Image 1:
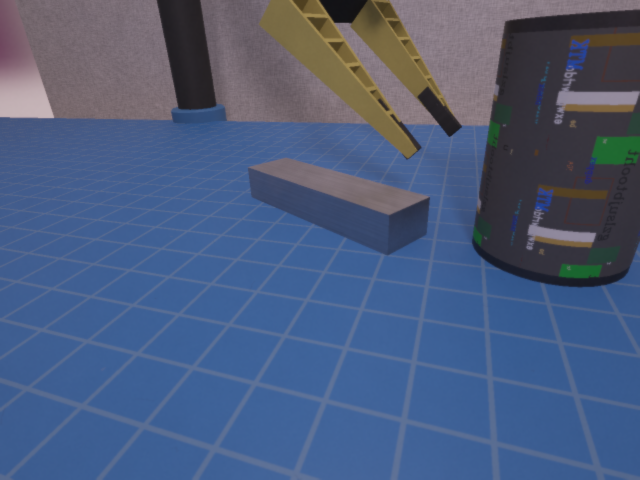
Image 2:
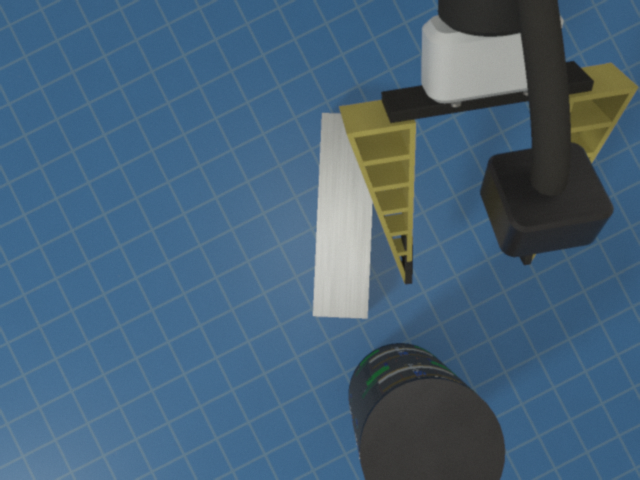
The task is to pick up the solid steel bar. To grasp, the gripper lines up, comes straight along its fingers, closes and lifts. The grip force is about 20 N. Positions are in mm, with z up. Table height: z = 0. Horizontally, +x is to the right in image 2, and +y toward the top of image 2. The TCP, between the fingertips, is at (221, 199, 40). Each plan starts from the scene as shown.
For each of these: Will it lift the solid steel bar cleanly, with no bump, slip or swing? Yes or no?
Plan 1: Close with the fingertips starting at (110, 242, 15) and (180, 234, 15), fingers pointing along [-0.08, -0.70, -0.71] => Yes
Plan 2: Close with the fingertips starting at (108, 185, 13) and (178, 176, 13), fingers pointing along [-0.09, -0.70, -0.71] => No
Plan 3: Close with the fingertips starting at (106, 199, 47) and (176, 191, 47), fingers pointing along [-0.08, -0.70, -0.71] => No
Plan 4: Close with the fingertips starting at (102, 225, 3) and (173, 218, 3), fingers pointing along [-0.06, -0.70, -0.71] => No
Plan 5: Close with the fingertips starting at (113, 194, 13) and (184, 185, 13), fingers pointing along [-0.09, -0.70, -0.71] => No
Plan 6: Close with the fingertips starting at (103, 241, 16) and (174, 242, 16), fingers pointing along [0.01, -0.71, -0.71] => Yes
